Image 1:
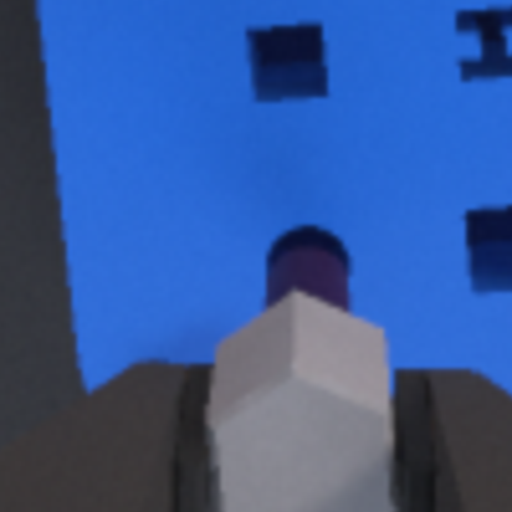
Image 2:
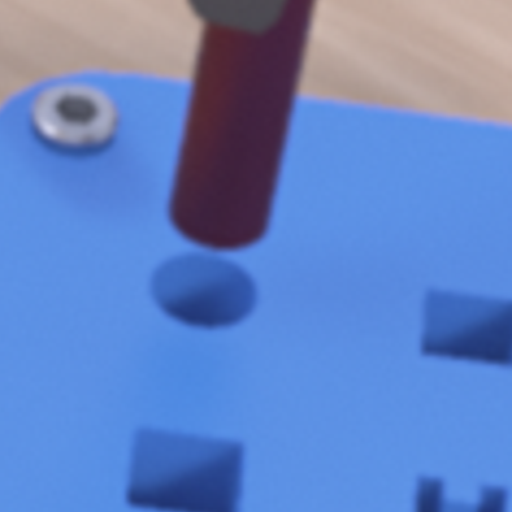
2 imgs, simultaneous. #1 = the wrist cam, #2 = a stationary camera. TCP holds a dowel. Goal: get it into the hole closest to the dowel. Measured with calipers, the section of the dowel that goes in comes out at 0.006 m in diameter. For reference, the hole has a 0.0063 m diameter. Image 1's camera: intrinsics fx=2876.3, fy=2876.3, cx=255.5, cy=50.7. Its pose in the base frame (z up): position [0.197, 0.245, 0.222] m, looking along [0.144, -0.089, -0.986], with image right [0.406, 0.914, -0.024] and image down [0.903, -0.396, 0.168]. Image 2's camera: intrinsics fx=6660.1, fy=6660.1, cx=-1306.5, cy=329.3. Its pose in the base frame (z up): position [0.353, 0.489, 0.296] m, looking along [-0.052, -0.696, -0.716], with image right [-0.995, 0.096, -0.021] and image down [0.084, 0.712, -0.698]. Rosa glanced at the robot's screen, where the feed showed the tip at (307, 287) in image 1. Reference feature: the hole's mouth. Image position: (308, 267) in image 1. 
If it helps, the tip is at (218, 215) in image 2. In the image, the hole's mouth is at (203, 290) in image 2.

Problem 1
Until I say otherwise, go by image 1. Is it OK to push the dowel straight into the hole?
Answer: Yes. It's lined up and straight, so push it straight in.
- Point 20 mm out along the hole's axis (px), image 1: (306, 338)
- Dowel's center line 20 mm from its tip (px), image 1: (305, 364)
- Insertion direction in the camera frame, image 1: [0.02, -0.17, 0.99]
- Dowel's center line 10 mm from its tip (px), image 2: (243, 91)
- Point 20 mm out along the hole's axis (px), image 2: (253, 43)
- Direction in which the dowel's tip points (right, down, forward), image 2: [0.02, 0.70, 0.72]
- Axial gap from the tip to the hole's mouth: 6 mm
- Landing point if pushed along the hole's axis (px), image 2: (203, 290)
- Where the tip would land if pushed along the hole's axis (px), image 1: (308, 267)
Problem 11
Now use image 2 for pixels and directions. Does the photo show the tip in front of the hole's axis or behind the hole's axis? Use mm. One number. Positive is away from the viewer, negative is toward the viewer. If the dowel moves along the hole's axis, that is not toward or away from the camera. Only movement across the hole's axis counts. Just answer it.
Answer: 0
